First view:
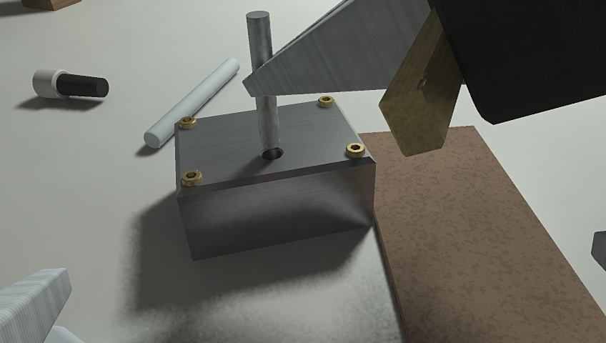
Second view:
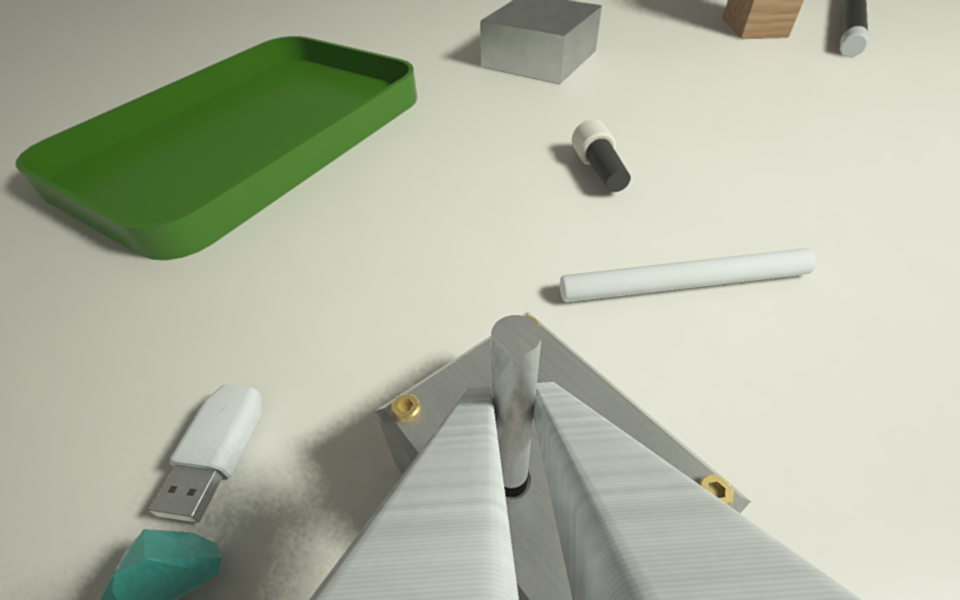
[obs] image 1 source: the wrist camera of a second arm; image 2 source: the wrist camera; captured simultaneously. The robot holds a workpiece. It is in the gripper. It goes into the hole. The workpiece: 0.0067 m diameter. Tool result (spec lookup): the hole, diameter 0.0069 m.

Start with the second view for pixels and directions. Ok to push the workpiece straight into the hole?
Yes. It's lined up and straight, so slide it straight in.
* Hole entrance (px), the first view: [271, 153]
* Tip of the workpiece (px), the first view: [270, 143]
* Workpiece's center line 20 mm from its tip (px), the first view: [265, 89]
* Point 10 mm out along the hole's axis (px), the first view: [269, 128]
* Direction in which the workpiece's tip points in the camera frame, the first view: [0.04, 0.81, 0.58]
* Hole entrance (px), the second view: [510, 479]
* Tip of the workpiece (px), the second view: [510, 471]
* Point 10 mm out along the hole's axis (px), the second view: [511, 458]
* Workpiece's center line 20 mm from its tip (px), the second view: [512, 421]
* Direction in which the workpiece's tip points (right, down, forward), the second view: [0.03, 0.67, 0.74]
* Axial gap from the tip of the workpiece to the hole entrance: 4 mm
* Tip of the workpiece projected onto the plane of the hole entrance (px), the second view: [510, 479]
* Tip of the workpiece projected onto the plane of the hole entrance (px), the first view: [271, 153]
